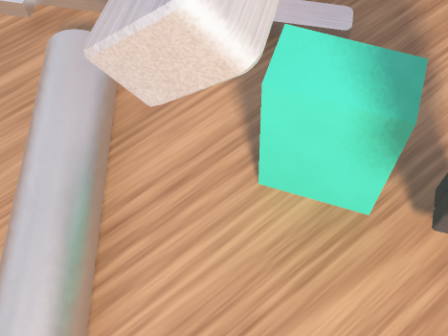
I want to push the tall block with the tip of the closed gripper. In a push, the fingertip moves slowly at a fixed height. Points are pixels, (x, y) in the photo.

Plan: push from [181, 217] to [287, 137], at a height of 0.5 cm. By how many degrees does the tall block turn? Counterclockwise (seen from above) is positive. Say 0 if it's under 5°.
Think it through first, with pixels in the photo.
In the photo, it goes mostly right.
The center of mass is at [331, 129]. Projected to the push's height, it's at [321, 167].
The push's line passes above the center of mass.
Pushing right, above the center of mass, turns it clockwise.
Answer: -30
